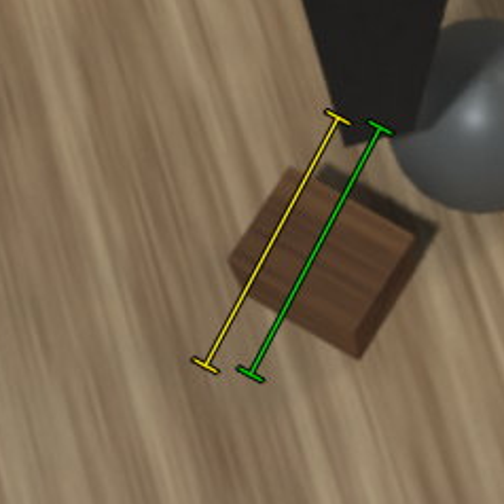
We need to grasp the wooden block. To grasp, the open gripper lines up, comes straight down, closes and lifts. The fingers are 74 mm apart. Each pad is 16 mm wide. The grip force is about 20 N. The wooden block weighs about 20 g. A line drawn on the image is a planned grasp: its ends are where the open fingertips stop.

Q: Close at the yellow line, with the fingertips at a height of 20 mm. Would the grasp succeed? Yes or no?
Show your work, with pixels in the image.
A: Open fingertips: (205, 365) and (338, 117)
Way in: clear.
The fingers overlap it by 11 mm from their tips.
Width at the pads: 29 mm
Once gripped, the pads press on it head-on.
Weight: about 20 g
Center of mass: (325, 266), 14 mm horizontally from the middle of where it's gripped
The pads can hold that.
Answer: Yes
